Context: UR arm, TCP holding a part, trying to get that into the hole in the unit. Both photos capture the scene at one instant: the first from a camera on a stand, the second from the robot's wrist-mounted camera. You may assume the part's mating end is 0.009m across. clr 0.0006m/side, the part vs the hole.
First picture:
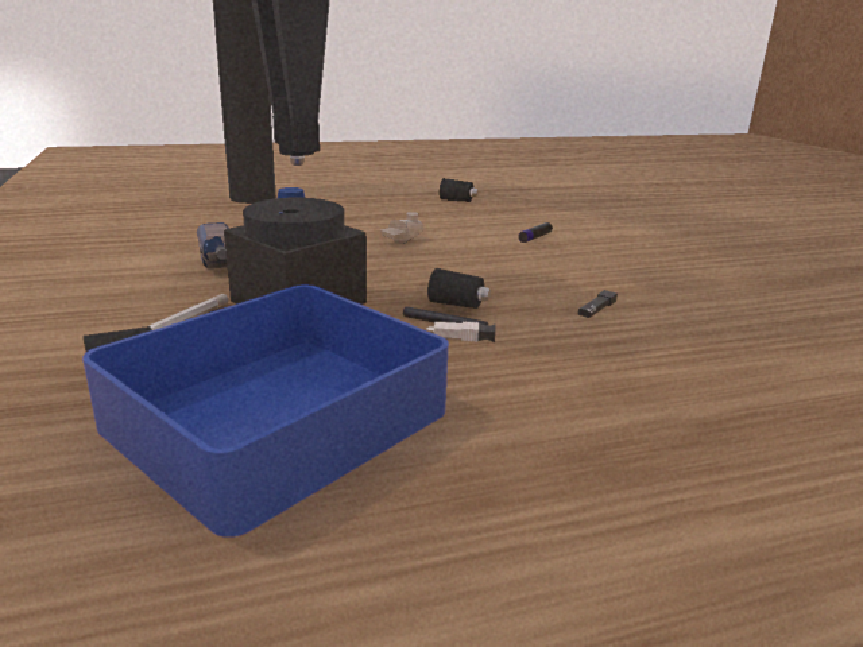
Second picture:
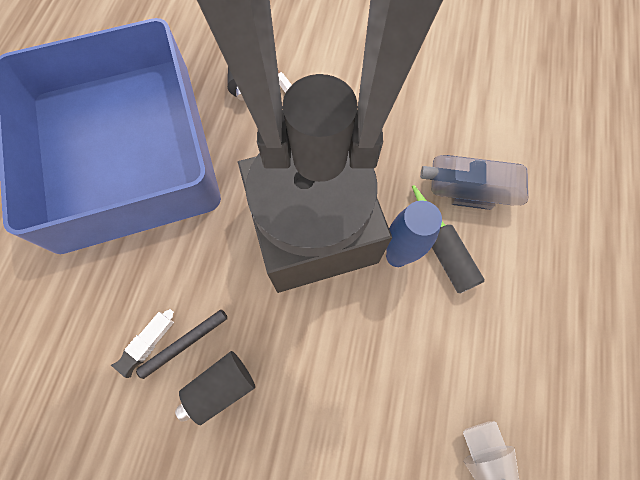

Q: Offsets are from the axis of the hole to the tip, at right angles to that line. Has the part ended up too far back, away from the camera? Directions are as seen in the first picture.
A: Yes
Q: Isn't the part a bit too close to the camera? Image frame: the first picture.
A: No
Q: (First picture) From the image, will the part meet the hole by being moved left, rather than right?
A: Yes
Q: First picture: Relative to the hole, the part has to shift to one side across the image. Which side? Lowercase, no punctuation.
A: left
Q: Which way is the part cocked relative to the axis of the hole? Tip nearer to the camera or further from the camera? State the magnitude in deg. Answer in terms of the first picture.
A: 0°
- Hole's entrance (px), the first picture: (291, 211)
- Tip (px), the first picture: (297, 164)
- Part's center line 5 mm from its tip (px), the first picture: (297, 156)
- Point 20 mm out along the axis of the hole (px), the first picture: (289, 179)
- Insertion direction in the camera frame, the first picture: [-0.03, 0.91, 0.41]
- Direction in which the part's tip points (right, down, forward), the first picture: [-0.03, 0.91, 0.41]
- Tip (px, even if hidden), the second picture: (319, 166)
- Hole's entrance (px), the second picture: (304, 179)
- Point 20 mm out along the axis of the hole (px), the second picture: (302, 157)
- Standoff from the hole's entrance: 27 mm
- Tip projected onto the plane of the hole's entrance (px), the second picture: (319, 194)
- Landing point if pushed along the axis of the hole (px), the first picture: (299, 206)
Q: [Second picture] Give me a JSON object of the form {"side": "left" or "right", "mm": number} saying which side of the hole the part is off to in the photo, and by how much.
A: {"side": "right", "mm": 7}
